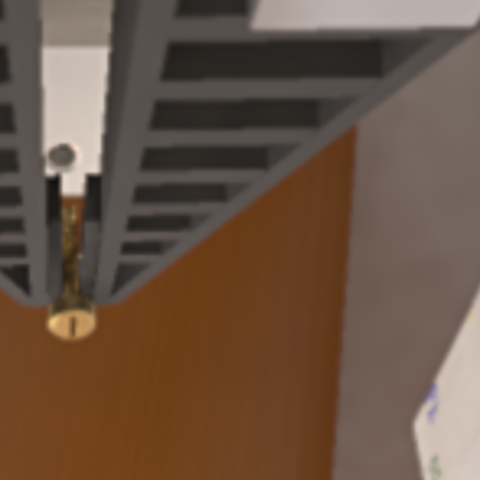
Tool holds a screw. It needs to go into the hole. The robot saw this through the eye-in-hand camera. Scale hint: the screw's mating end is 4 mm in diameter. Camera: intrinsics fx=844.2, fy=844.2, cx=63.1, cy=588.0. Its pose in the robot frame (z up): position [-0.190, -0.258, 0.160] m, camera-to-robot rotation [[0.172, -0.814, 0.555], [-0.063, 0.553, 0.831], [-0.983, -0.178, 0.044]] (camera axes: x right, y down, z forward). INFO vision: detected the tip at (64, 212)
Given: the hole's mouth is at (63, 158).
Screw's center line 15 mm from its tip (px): (69, 284)
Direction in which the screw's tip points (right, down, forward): [-0.06, -0.95, 0.31]
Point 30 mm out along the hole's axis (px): (67, 296)
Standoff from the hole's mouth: 10 mm
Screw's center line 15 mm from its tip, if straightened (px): (66, 281)
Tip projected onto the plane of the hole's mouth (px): (63, 170)

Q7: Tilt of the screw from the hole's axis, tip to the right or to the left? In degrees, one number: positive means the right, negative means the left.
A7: -2

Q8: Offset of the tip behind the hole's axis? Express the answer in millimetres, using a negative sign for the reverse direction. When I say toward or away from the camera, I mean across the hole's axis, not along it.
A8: 3

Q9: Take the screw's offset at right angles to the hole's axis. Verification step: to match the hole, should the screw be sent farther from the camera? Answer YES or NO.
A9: NO

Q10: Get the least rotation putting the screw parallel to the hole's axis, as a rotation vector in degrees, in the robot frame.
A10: [0, 2, 2]

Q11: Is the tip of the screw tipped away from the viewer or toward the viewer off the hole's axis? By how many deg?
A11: Toward, 3°

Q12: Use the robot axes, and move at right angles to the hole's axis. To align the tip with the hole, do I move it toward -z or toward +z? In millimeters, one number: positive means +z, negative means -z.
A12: 0
